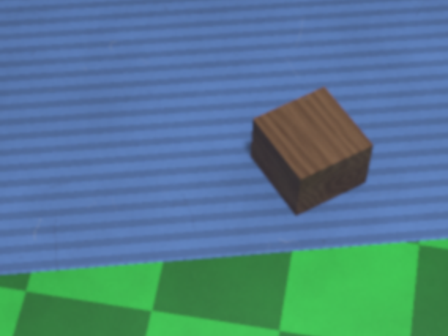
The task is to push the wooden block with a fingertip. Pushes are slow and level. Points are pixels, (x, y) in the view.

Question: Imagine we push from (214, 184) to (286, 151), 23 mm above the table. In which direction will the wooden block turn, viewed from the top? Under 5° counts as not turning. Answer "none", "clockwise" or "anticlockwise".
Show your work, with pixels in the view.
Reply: In the view, it goes mostly right.
The center of mass is at (310, 151). Projected to the push's height, it's at (311, 140).
The push's line passes through the center of mass.
Pushing right, through the center of mass, slides it with almost no turn.
Answer: none
